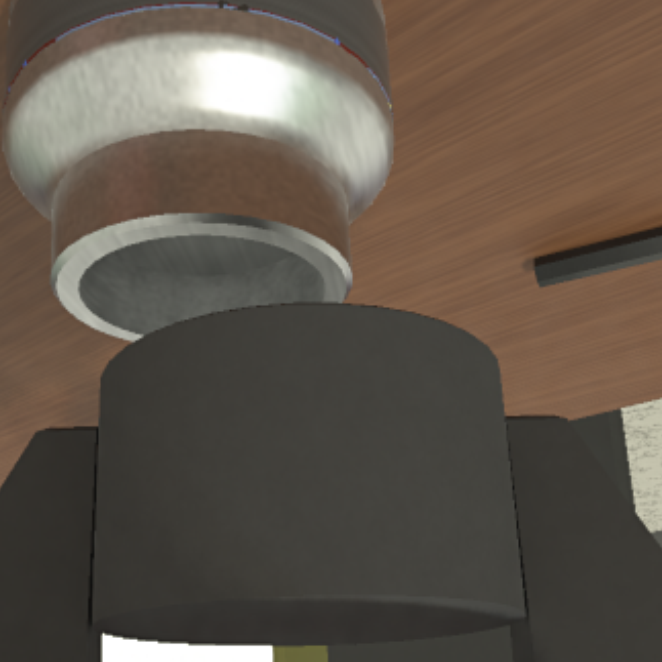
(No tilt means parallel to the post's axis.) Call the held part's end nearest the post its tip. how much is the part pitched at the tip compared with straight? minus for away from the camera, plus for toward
-2°
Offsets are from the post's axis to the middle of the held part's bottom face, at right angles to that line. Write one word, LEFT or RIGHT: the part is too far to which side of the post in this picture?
RIGHT
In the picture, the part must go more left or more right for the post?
More left
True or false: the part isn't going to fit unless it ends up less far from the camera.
False
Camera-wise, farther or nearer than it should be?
Nearer
